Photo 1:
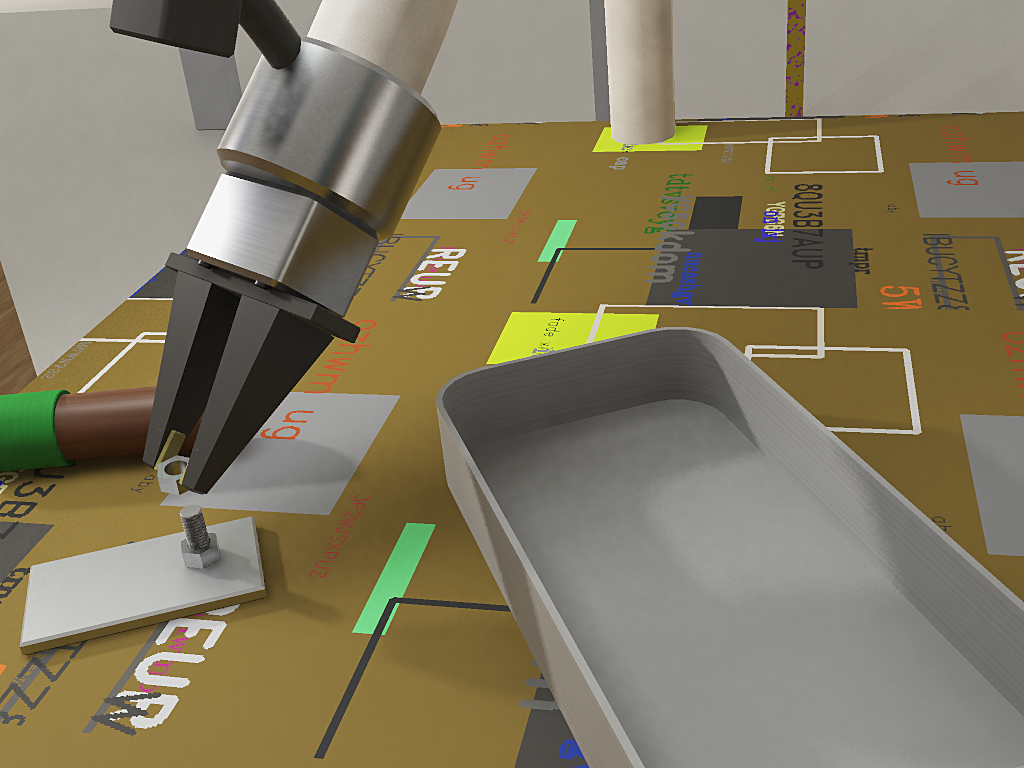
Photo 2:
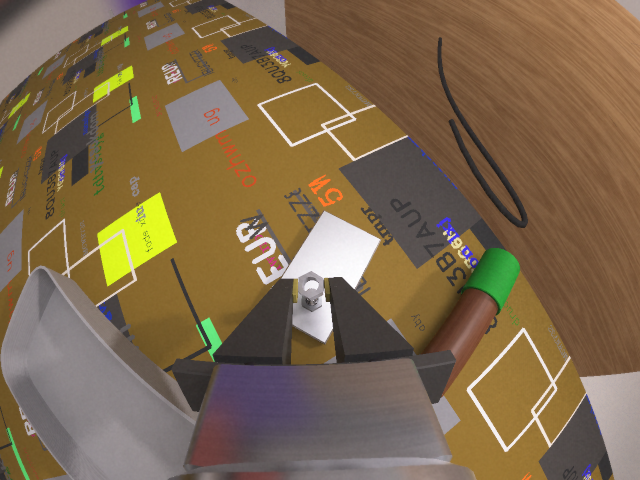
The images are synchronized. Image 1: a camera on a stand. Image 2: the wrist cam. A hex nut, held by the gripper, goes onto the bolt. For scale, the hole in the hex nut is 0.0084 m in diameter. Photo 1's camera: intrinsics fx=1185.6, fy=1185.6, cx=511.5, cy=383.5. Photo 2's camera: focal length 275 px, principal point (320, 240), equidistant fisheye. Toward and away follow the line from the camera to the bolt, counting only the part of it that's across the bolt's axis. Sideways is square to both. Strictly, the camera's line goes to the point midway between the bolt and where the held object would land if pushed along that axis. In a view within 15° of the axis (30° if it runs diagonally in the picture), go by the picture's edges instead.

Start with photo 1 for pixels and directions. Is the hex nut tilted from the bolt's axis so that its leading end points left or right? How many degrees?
Left, 1°
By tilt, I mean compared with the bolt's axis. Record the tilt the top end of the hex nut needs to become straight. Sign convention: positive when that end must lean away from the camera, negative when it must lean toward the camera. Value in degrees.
7°
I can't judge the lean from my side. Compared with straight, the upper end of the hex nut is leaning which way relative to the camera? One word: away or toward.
toward
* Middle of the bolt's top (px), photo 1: (190, 510)
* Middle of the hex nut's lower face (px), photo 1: (179, 482)
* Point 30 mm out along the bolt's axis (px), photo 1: (171, 440)
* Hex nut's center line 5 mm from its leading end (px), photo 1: (177, 471)
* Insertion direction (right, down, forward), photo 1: [0.09, 0.87, 0.48]
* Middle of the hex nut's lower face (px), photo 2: (312, 287)
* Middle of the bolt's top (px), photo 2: (311, 294)
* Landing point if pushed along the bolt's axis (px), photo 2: (312, 292)
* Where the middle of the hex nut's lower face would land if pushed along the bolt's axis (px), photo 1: (187, 511)
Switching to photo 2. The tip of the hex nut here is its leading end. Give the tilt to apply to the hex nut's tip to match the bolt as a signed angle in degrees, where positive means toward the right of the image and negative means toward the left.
-7°
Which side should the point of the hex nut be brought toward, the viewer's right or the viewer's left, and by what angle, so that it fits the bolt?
The viewer's left, 7°
